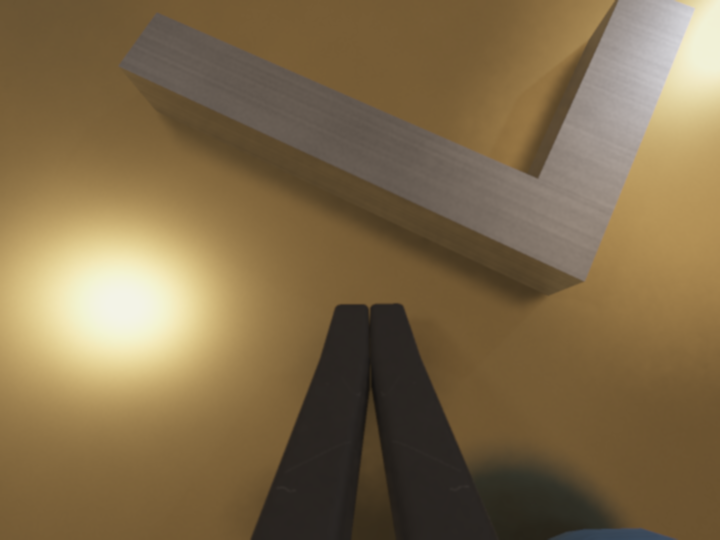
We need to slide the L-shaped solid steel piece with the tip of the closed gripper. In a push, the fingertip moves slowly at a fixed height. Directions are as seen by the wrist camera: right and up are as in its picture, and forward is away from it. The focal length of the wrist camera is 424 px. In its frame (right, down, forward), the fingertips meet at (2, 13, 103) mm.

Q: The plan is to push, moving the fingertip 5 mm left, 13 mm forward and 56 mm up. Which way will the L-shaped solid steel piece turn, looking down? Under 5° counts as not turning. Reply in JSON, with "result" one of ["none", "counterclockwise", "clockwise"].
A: {"result": "clockwise"}

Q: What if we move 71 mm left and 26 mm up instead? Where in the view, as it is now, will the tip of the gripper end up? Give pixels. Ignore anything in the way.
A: (76, 216)

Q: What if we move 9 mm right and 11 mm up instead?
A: (407, 275)

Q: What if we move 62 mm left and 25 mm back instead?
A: (31, 340)
